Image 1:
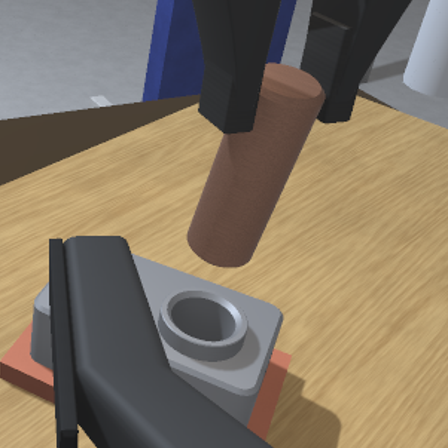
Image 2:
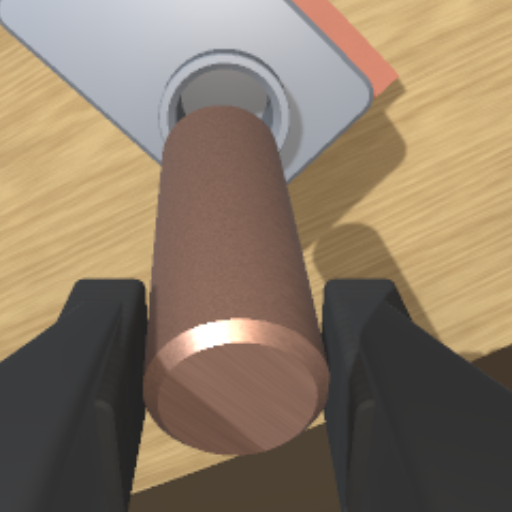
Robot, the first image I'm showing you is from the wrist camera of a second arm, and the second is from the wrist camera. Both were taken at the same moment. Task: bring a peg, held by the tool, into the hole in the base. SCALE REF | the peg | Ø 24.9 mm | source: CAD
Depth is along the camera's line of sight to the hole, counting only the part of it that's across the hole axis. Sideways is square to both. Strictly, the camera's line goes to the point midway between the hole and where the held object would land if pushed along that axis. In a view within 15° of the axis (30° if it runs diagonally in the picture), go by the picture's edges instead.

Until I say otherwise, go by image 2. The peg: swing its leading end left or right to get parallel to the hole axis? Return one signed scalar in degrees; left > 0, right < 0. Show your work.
Leading end at (220,155)
50 mm back along its center line: (229,293)
If it were straight, that would be at (218,253)
The difference has a component of 11.1 px right
At about 6.51 px/mm, that's 11.1 / 6.51 = 1.7 mm
Its back end leans asin(1.7 / 50) = 2° that way, so its leading end points left
So: -2
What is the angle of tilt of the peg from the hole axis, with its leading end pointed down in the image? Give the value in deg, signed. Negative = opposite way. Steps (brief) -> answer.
Leading end at (220,155)
50 mm back along its center line: (229,293)
If it were straight, that would be at (218,253)
The difference has a component of 41.0 px down in the image
At about 5.82 px/mm, that's 41.0 / 5.82 = 7.0 mm
Its back end leans asin(7.0 / 50) = 8° that way, so its leading end points up in the image
So: -8
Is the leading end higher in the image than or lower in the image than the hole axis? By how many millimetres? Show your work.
Leading end at (220,155), hole at (224,118)
Gap along the axis ≈ 34.0 mm
Pushed straight in, it lands at (220,116)
Its miss has a component of 2.1 px up in the image
Scale that way ≈ 3.71 px/mm
Offset = 2.1 / 3.71 = 0.6 mm
So: Higher, 0.6 mm
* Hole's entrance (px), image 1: (204,314)
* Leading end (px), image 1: (217,247)
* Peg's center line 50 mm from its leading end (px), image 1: (261,142)
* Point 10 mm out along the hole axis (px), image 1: (208,296)
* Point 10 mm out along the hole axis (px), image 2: (224,128)
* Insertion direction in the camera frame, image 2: [-0.01, -0.45, 0.89]
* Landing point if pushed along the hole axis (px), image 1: (201,314)
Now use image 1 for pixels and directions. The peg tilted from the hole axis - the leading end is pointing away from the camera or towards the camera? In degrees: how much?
Away, 5°
